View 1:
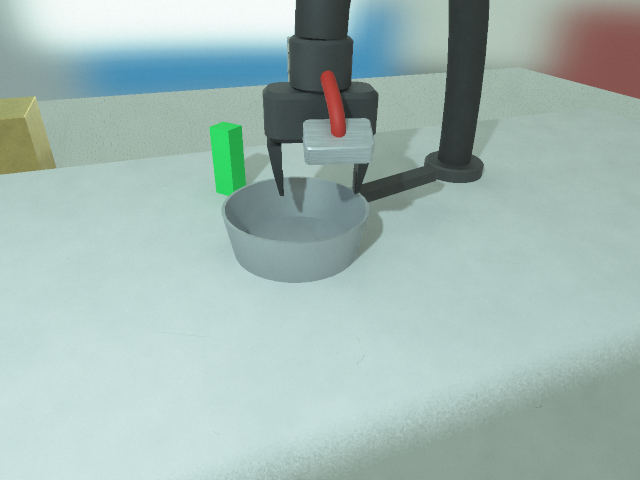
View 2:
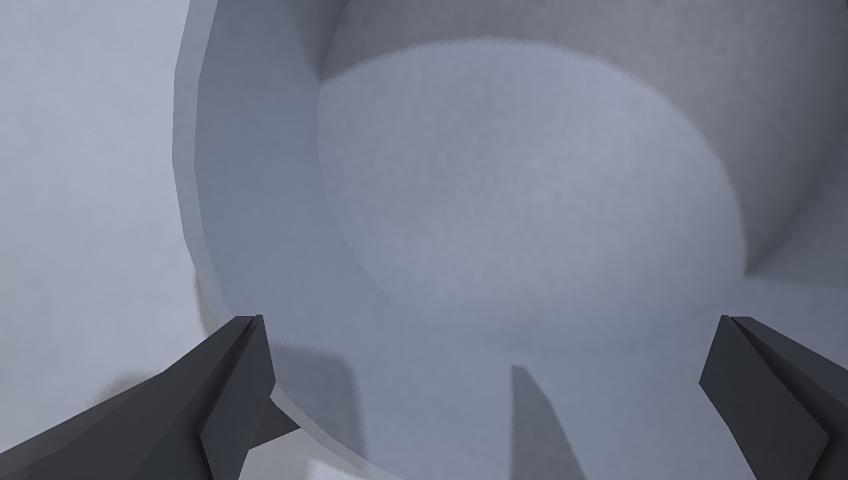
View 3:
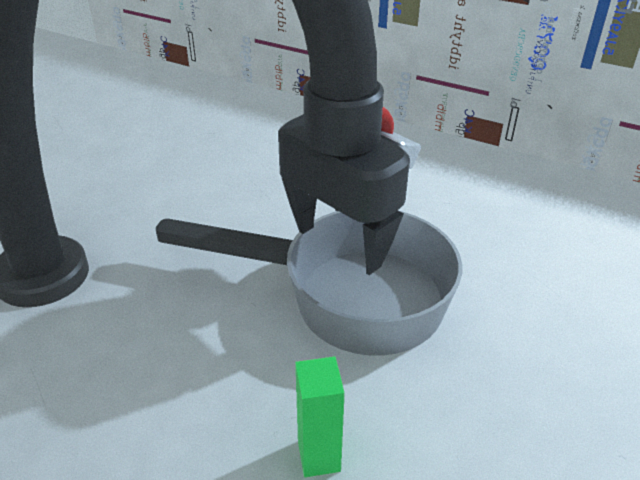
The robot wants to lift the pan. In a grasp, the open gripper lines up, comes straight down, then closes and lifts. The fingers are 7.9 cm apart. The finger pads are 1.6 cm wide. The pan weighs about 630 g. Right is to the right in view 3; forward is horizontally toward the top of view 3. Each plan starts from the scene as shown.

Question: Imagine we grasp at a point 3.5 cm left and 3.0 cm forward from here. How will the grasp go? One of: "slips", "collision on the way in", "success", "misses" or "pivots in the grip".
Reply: misses

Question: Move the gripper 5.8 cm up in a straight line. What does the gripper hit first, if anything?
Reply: Nothing

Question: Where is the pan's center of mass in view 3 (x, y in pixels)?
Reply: (362, 283)

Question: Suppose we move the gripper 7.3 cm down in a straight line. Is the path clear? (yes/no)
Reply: no

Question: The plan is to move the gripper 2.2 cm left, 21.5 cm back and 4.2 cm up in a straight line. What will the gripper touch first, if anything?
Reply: Nothing
